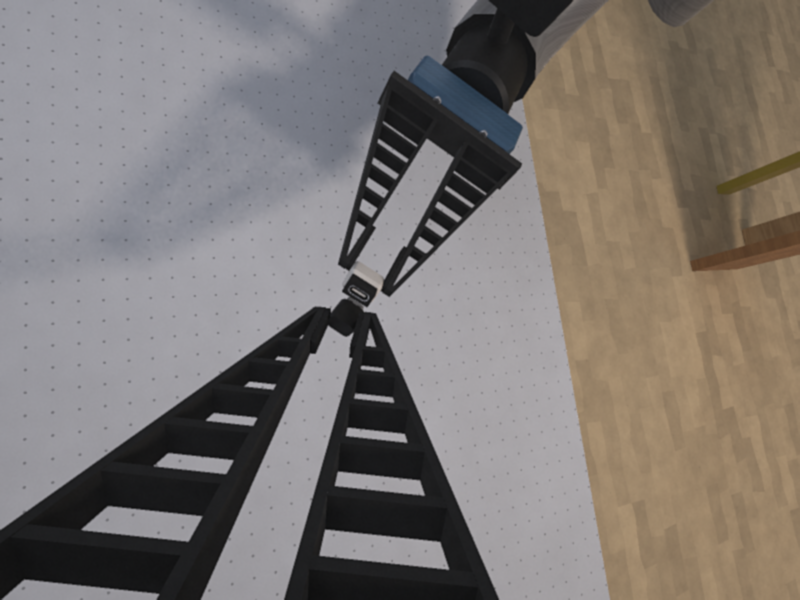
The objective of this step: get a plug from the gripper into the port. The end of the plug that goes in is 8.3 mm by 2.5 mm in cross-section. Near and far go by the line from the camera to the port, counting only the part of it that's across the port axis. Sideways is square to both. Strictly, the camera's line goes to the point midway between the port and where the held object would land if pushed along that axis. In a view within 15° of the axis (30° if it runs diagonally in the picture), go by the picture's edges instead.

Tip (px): (355, 303)

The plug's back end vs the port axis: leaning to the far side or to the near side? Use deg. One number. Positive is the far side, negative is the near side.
-0.9
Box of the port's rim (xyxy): [349, 286, 367, 300]
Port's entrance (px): (358, 293)

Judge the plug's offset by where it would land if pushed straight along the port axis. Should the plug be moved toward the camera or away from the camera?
toward the camera

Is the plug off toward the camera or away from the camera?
away from the camera

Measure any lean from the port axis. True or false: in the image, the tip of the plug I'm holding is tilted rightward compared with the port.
True

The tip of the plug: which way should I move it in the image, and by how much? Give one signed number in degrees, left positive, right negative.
4.4°
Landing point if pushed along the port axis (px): (357, 298)
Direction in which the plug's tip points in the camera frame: [0.12, -0.31, 0.94]
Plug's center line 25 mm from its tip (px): (340, 325)

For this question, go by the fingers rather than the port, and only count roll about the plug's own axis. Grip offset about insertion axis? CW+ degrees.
+27.9°

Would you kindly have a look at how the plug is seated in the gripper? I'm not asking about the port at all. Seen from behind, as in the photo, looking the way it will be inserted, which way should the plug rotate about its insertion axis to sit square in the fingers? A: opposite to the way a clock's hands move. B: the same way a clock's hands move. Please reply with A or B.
A
